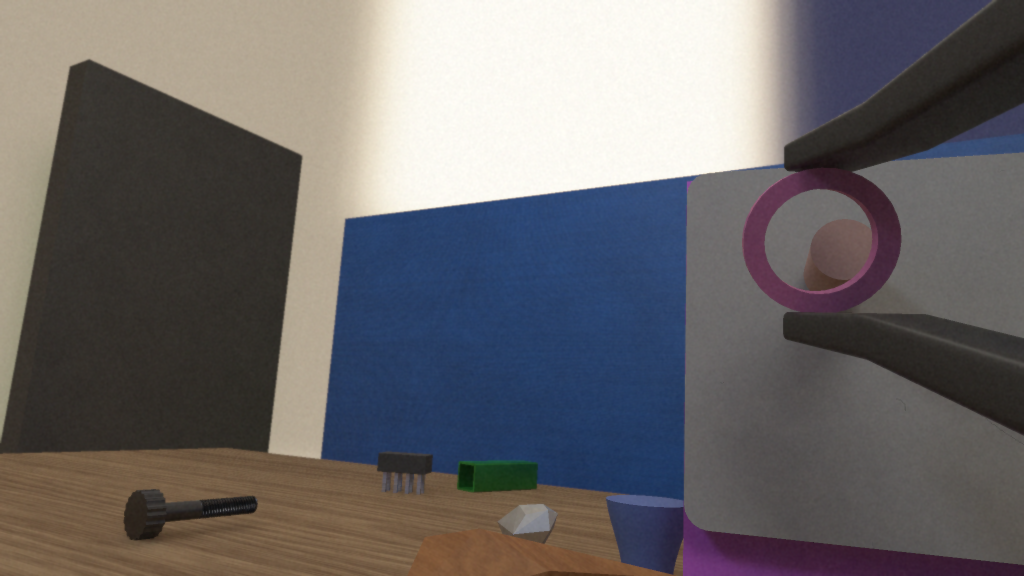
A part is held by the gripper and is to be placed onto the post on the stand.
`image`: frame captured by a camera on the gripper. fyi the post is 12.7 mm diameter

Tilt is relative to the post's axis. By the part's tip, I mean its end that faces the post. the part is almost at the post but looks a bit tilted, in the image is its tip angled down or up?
its tip is angled up.

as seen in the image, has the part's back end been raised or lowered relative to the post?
it's been lowered.

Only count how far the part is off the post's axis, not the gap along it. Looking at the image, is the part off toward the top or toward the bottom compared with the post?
It's off toward the bottom of the image.

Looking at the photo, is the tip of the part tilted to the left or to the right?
To the left.

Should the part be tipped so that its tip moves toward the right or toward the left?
Its tip should move toward the right.
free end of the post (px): (844, 249)
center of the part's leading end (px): (816, 240)
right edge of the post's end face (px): (879, 246)
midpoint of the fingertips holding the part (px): (815, 242)
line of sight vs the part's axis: 10°
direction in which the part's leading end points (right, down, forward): [0.25, -0.12, 0.96]
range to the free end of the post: 15.2 cm
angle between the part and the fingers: 28°

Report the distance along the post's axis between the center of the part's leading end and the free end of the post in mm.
Can't tell exactly when looking along the axis: roughly 8 to 24 mm. A look from the side would settle it.
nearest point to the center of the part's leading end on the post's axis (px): (853, 229)
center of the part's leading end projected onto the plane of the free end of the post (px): (810, 258)
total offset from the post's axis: 7 mm
